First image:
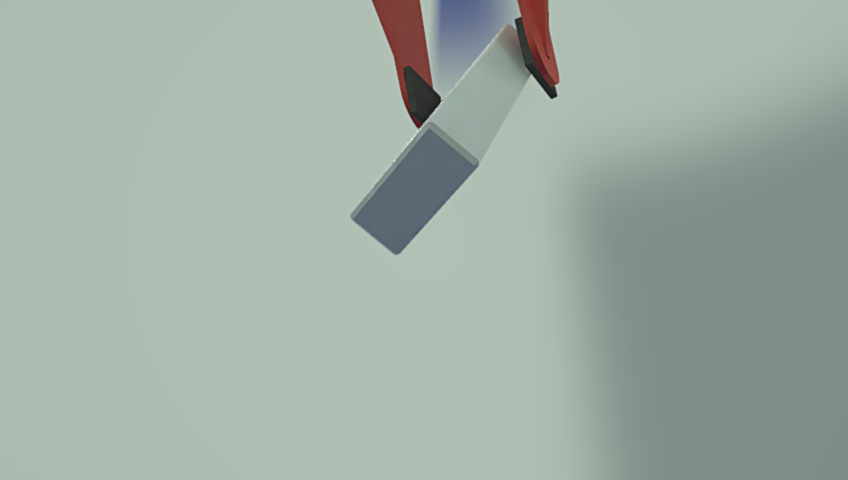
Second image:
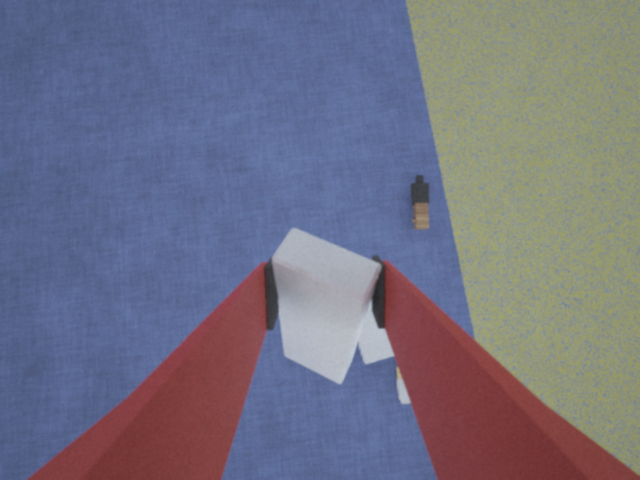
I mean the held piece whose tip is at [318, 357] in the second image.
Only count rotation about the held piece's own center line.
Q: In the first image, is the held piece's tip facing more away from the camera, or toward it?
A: toward
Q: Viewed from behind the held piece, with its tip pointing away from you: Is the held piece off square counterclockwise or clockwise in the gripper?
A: clockwise
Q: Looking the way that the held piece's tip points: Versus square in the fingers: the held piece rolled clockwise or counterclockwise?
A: clockwise
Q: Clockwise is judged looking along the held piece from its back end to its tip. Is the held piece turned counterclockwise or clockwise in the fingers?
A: clockwise
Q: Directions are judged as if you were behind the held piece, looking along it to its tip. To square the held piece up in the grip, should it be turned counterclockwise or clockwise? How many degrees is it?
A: counterclockwise, 27°
